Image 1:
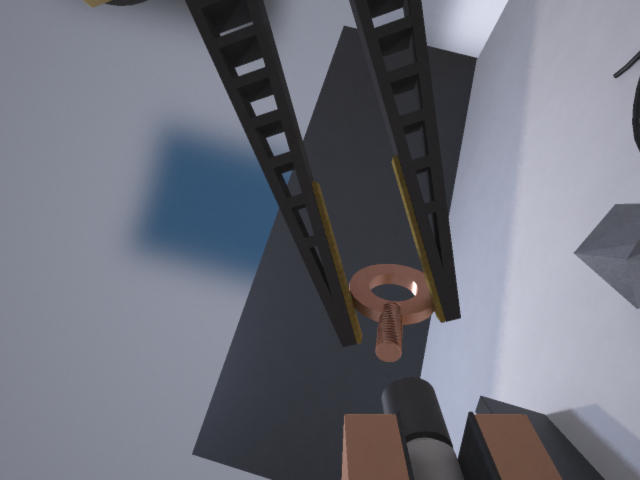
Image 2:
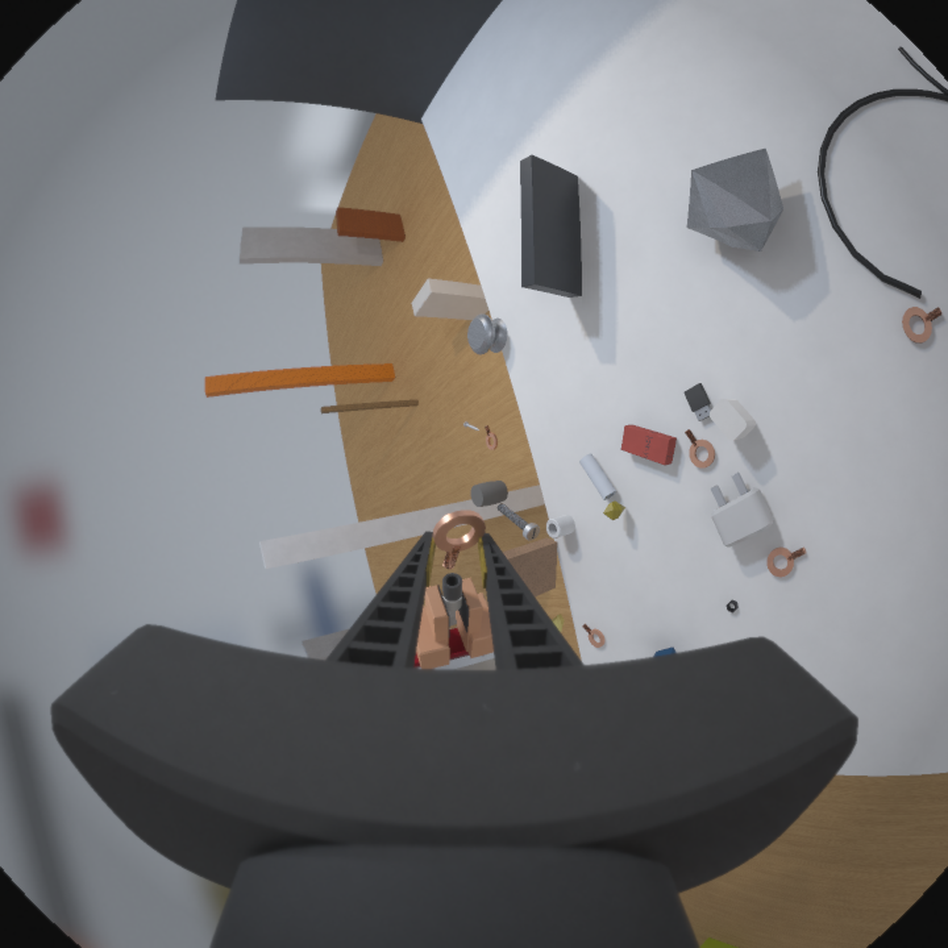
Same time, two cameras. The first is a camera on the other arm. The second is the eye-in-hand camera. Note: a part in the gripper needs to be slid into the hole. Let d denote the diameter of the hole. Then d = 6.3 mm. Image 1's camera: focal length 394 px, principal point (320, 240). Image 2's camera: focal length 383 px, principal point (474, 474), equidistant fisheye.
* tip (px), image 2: (448, 565)
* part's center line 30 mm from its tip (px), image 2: (462, 521)
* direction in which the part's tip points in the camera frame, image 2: [-0.25, 0.79, 0.56]
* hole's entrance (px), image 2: (452, 580)
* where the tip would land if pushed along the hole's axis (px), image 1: (398, 397)
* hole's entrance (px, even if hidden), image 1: (407, 395)
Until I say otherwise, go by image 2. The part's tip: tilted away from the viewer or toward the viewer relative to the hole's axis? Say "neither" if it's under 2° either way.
neither
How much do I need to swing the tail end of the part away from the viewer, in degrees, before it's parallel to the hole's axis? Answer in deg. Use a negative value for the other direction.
-1
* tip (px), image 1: (388, 353)
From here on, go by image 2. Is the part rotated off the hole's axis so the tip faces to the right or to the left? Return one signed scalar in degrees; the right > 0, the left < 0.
-12
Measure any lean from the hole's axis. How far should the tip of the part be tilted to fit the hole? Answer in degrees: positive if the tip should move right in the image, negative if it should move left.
+12°
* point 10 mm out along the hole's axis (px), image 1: (398, 359)
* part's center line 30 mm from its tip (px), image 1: (393, 279)
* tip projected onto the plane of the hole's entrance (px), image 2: (448, 580)
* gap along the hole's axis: 12.5 mm
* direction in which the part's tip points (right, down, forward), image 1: [-0.20, 0.46, -0.86]
